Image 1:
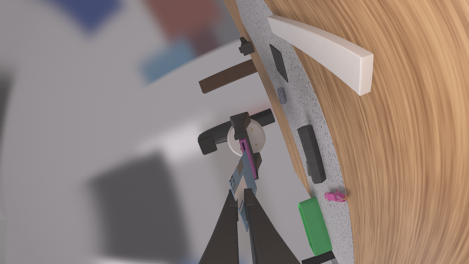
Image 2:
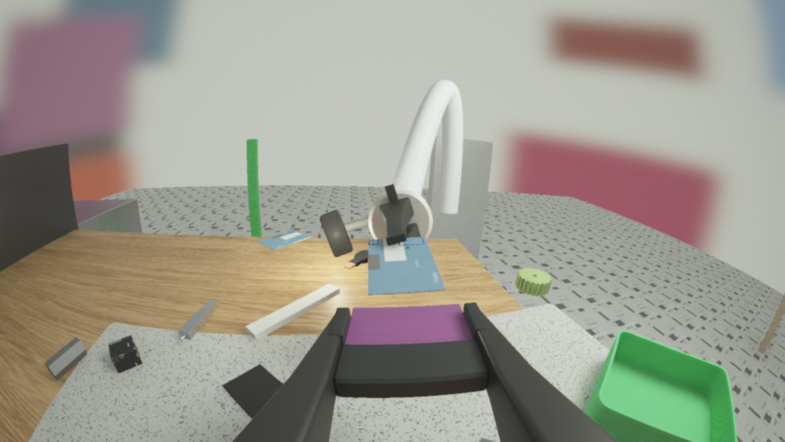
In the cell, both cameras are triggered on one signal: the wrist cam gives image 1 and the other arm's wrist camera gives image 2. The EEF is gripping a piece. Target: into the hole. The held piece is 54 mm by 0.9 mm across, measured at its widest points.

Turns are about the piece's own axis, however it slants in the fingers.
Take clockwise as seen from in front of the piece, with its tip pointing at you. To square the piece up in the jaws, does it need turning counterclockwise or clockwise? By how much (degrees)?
Counterclockwise, 15°
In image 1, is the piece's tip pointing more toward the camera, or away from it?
Away
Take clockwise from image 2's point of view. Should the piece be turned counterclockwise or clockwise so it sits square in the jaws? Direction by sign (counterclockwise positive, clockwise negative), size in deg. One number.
+15
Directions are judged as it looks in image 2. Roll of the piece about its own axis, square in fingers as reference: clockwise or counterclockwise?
Clockwise
